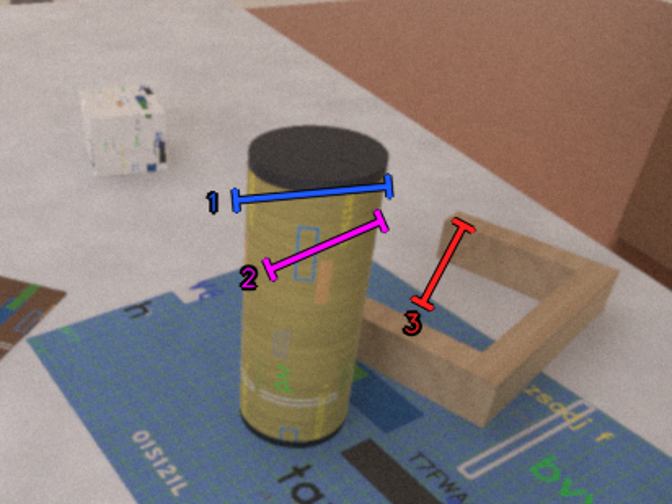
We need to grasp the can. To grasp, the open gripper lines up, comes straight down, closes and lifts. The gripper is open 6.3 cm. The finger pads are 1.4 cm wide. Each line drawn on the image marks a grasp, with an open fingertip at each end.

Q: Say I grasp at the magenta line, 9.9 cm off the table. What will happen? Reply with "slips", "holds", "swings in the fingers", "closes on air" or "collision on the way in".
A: holds
